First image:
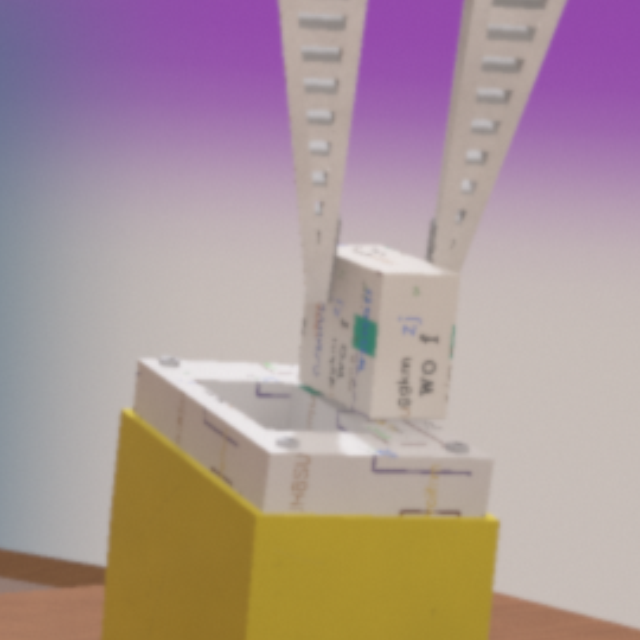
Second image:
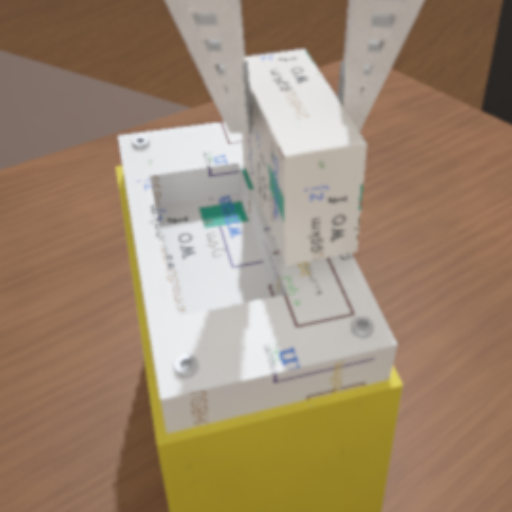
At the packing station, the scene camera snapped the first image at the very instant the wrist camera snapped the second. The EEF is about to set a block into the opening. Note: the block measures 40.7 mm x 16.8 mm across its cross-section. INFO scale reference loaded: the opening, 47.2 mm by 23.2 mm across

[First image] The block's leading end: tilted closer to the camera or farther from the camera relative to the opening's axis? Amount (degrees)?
closer, 0.7°
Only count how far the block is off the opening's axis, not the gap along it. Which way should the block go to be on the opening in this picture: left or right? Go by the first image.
left
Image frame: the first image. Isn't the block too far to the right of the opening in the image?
Yes
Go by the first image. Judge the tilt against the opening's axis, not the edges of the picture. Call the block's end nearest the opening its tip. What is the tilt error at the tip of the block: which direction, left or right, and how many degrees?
Right, 2.1°
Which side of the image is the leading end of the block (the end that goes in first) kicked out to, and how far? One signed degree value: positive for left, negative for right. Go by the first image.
-2.1°
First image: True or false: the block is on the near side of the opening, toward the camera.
False
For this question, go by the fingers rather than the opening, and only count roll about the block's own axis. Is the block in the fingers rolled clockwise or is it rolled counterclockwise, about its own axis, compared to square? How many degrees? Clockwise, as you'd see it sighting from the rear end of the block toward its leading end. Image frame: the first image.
counterclockwise, 16.5°
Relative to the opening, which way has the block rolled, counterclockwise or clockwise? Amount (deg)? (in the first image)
0.0°
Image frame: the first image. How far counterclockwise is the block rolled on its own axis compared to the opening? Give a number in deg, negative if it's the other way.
0.0
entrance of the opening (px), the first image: x=279, y=405
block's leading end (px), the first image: x=369, y=399
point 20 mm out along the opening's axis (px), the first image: x=291, y=310
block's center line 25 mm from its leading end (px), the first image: x=380, y=281
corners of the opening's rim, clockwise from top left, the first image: x=191, y=378, x=291, y=382, x=375, y=433, x=266, y=430
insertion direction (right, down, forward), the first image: [-0.09, 0.95, 0.28]
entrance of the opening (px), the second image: x=212, y=229
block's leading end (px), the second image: x=295, y=202
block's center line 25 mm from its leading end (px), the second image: x=295, y=115
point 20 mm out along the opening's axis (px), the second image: x=207, y=161
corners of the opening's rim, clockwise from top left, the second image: x=149, y=175, x=238, y=162, x=287, y=294, x=178, y=316
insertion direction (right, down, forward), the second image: [-0.05, 0.75, 0.66]
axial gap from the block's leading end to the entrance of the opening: 1 mm
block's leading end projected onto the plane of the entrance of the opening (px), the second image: x=295, y=206
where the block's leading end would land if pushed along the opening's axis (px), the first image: x=368, y=405
